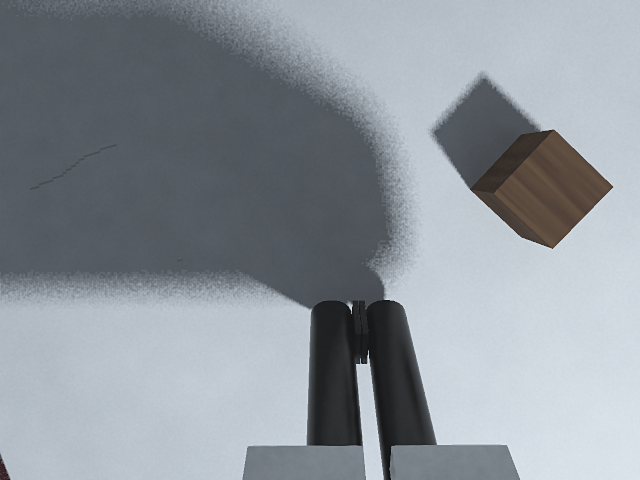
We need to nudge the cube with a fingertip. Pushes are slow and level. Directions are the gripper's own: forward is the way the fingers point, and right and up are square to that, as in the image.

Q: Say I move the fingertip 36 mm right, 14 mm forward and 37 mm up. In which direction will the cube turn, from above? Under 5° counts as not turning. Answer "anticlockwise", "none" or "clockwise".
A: clockwise

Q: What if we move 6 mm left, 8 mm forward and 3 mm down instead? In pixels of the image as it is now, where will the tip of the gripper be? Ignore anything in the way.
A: [338, 308]

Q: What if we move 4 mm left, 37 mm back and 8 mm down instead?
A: [348, 434]
